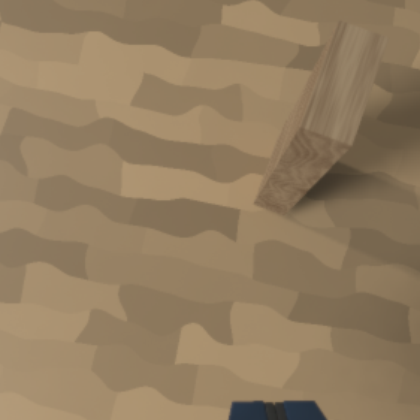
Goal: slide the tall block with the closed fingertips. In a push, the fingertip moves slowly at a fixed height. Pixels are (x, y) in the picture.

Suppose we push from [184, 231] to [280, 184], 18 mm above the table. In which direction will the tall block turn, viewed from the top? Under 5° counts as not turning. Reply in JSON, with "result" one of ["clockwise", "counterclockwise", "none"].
{"result": "counterclockwise"}
